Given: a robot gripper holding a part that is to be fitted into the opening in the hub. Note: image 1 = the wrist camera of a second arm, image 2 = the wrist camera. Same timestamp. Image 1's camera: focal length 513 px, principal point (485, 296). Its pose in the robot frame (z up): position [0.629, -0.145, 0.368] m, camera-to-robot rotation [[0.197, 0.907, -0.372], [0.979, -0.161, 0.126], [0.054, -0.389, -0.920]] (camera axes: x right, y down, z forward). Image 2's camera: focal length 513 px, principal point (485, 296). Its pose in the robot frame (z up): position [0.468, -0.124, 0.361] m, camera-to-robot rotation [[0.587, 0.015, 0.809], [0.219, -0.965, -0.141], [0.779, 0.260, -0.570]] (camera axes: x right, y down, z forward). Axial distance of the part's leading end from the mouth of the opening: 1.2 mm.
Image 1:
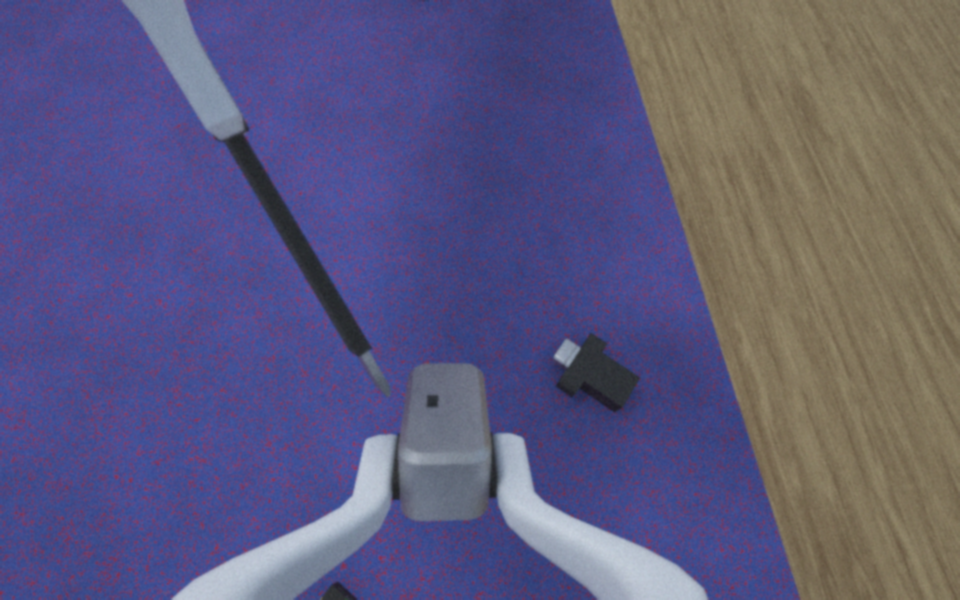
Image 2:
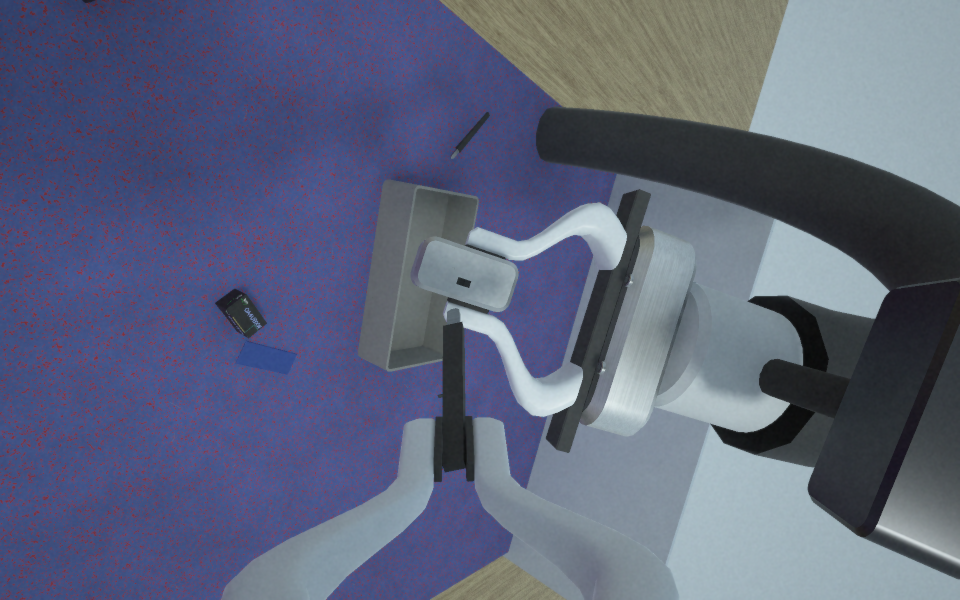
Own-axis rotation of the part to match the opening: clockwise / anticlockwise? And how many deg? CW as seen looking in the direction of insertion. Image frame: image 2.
33 deg clockwise

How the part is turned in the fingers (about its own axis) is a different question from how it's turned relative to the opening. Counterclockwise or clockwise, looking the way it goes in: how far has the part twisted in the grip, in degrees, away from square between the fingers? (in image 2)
counterclockwise, 13 degrees

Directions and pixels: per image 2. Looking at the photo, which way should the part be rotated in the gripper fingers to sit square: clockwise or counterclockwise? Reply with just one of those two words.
clockwise

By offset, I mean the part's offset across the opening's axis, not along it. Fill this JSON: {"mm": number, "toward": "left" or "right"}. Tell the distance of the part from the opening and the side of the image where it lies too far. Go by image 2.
{"mm": 3.7, "toward": "left"}

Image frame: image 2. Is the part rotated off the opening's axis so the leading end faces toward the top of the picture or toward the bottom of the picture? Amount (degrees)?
23 deg up

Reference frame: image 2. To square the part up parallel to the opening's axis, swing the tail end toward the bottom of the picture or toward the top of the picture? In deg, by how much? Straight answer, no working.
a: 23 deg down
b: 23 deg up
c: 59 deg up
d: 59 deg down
b

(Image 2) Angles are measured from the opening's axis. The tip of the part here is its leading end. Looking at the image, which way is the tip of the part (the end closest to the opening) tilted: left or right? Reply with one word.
right

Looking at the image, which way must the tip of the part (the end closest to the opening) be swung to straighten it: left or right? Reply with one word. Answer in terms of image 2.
left

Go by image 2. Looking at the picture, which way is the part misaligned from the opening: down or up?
Down
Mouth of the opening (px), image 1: (432, 401)
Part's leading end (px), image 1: (387, 395)
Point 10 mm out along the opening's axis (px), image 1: (432, 362)
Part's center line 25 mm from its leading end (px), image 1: (330, 300)
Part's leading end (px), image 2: (453, 309)
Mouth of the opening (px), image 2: (463, 282)
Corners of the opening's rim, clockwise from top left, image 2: (458, 276), (471, 281), (469, 288), (456, 283)
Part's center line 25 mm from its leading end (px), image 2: (453, 348)
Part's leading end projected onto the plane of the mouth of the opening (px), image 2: (453, 309)
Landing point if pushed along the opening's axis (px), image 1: (387, 399)

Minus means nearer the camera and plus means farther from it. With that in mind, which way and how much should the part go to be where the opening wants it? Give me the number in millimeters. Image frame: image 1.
-1.4 mm
